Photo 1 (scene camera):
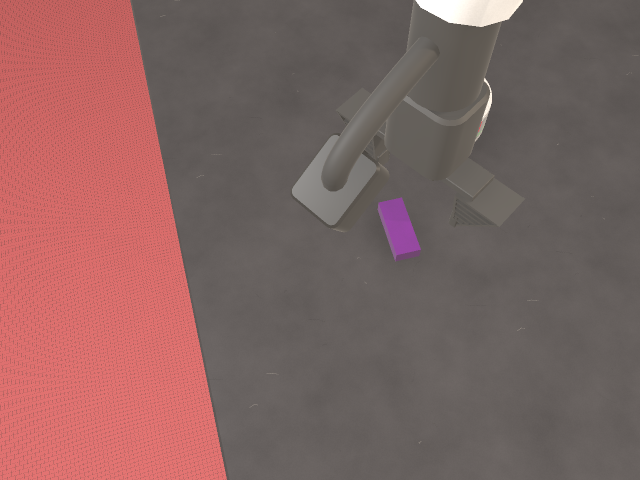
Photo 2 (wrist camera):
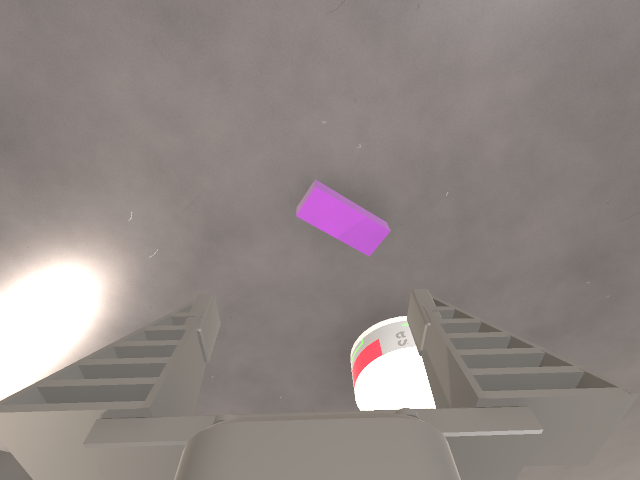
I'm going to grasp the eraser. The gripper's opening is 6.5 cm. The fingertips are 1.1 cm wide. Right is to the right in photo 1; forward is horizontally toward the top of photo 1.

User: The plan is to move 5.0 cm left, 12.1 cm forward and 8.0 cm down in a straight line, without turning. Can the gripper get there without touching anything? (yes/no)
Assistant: yes
